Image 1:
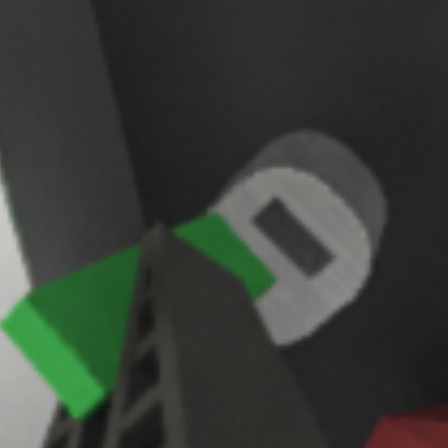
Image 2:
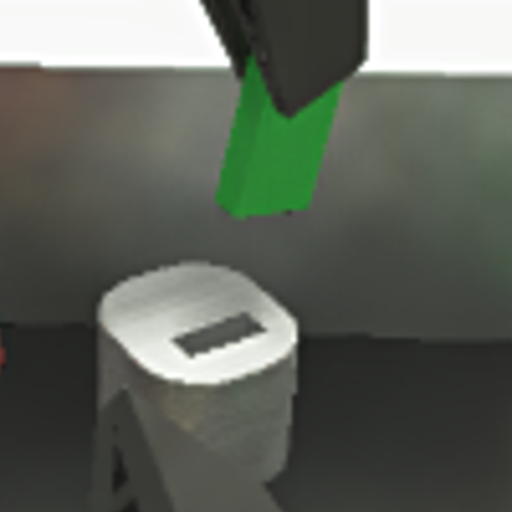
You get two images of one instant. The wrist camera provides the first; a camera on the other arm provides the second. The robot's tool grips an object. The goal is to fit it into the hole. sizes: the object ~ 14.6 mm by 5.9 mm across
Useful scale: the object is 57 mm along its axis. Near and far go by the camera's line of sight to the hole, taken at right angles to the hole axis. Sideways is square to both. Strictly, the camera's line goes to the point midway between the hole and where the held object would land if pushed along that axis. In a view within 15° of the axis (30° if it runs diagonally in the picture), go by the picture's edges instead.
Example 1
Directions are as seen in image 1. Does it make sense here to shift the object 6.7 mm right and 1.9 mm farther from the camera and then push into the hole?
No. Tilt the object's back end 11 degrees right and 4 degrees farther from the camera, pivoting on its tip. Roll it 2 degrees clockwise, as seen from its back end. Then make that move, and push it straight in.
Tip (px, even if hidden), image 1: (236, 256)
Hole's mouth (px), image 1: (293, 238)
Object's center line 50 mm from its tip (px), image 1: (79, 343)
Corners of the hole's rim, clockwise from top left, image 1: (249, 219), (275, 195), (336, 258), (309, 280)
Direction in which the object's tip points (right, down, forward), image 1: [0.42, -0.25, 0.87]
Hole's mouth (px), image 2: (218, 335)
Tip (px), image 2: (260, 206)
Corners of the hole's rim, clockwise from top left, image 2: (168, 338), (246, 311), (268, 331), (189, 359)
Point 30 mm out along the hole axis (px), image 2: (226, 173)
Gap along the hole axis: 22.0 mm
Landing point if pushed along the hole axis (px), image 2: (253, 322)
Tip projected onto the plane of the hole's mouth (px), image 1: (265, 211)
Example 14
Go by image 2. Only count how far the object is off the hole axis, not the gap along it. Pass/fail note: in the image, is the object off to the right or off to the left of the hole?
Off to the right
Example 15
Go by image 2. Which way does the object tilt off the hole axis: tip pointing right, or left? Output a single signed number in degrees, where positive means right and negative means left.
-10
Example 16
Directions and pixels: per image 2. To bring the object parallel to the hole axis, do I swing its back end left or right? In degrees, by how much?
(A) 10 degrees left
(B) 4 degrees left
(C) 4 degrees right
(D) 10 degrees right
A
